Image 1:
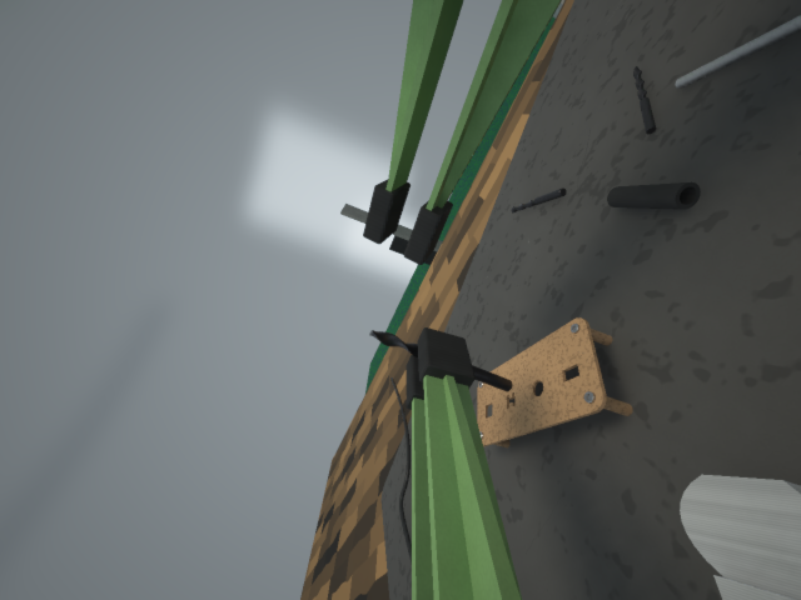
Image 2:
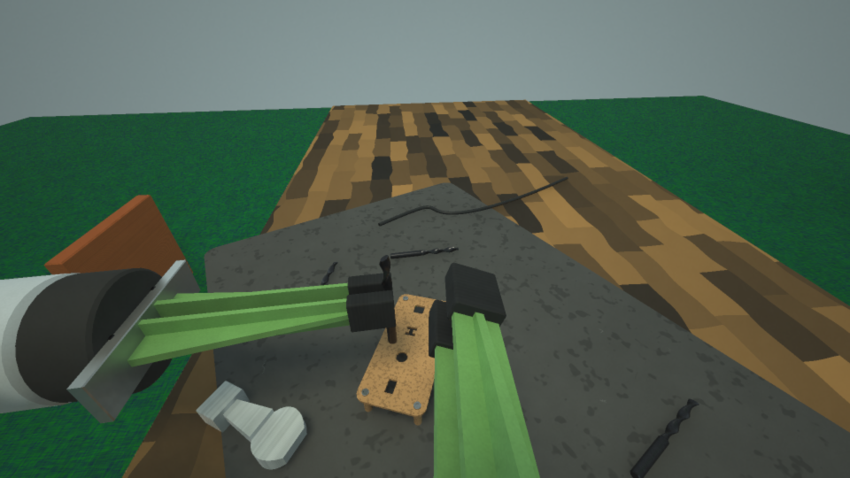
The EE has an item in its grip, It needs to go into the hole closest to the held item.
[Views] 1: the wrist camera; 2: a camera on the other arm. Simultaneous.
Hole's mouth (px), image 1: (537,388)
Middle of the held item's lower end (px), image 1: (509,386)
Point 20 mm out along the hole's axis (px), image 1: (502,376)
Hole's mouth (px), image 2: (401,356)
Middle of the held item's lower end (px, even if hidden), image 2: (392,340)
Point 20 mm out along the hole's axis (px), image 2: (400,337)
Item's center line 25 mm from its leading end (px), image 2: (390,315)
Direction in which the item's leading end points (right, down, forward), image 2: [0.00, 0.78, 0.63]
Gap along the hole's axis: 0.018 m
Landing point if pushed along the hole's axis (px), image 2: (394,357)
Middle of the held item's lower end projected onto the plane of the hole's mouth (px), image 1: (540,396)

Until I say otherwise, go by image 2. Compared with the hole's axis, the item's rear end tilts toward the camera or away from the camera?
Toward

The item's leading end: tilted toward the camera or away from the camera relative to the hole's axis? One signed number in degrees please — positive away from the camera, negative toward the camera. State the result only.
3.7

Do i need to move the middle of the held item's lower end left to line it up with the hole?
No

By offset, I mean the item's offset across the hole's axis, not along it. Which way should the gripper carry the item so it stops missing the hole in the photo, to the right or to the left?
It should carry it to the right.

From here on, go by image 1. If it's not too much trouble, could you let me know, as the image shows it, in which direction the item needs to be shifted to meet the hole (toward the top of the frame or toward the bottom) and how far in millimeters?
Toward the top of the frame, 3 mm

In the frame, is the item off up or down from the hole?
down

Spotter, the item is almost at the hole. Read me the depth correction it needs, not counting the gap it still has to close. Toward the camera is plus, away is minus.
-4 mm

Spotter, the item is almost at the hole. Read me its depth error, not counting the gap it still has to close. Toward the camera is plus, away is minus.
+4 mm
